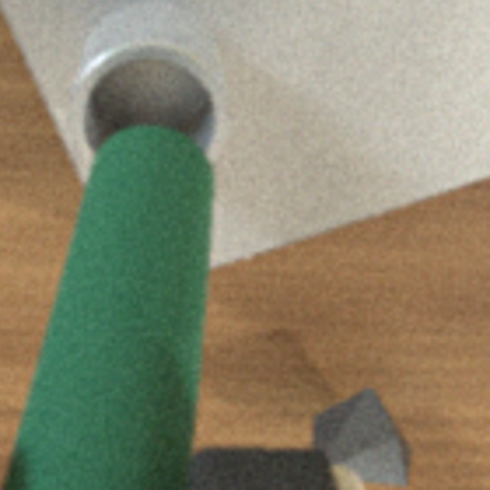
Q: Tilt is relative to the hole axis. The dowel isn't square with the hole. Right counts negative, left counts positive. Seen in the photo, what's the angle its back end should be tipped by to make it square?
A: -4°
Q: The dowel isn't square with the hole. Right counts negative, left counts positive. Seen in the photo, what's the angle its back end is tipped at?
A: 4°
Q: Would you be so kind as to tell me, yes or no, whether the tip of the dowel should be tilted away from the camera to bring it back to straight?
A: Yes
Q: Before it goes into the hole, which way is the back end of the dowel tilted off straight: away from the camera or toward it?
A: The back end is tilted 10° away from the camera.
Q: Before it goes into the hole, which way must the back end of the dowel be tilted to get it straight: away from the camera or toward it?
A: The back end must be tilted 10° toward the camera.
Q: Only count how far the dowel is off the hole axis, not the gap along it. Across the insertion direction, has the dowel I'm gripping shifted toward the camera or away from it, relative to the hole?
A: It has shifted away from the camera.
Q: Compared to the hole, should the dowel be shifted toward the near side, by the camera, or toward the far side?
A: Toward the near side, 0.7 mm.
